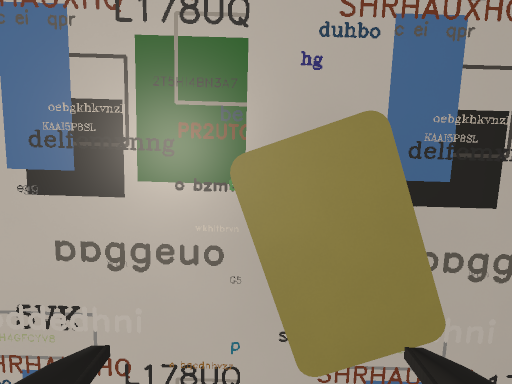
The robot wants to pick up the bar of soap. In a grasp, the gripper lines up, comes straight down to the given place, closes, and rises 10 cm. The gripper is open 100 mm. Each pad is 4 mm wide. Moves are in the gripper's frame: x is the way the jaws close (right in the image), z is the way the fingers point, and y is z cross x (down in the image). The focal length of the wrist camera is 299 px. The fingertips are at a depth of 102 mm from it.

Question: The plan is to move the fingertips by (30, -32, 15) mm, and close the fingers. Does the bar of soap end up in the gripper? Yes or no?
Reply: Yes
